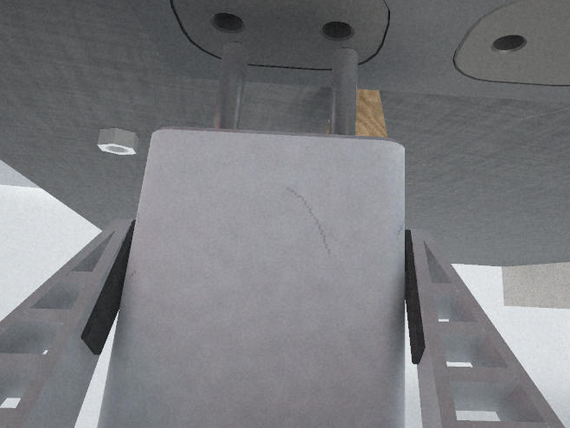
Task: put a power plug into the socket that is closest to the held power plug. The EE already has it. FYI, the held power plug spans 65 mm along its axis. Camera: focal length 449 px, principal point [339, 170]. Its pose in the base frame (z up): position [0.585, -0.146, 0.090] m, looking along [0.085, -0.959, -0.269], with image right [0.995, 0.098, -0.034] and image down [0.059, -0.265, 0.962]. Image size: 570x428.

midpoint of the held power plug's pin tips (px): [291, 49]
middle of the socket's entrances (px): [283, 27]
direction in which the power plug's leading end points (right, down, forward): [0.04, -0.95, 0.31]
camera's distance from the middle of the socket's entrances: 8.3 cm
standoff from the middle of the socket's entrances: 3.9 mm
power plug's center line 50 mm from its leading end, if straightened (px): [269, 358]
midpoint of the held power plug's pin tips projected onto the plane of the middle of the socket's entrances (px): [292, 30]
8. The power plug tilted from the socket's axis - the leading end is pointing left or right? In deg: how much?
right, 1 degree
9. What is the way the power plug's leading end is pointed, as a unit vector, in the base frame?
[0.01, -0.04, -1.00]
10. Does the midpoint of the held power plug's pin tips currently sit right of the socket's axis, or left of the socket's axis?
right
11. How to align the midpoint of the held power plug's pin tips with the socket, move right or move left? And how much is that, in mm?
left, 1.7 mm
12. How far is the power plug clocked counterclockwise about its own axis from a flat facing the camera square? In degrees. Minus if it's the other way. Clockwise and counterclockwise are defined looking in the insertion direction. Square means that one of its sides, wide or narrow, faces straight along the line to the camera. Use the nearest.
7
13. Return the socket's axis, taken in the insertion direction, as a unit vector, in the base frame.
[0.00, 0.00, -1.00]
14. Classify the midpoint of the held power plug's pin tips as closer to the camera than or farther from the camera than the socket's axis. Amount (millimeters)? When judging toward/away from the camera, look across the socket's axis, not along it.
farther, 0.4 mm
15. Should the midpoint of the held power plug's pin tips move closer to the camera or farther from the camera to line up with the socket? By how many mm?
closer, 0.4 mm
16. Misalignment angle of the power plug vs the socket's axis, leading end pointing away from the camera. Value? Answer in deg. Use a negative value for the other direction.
2
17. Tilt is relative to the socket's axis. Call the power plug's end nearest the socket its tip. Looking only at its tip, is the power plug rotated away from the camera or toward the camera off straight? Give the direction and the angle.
Away from the camera, 2°
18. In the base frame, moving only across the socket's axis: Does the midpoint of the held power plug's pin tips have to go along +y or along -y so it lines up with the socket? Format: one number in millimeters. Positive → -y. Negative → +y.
-0.5
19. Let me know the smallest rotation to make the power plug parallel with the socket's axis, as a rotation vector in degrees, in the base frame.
[2, 1, 0]
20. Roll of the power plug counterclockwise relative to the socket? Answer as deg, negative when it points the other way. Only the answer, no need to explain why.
3
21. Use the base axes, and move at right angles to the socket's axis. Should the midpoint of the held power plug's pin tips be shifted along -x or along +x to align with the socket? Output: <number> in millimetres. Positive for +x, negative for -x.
-1.7
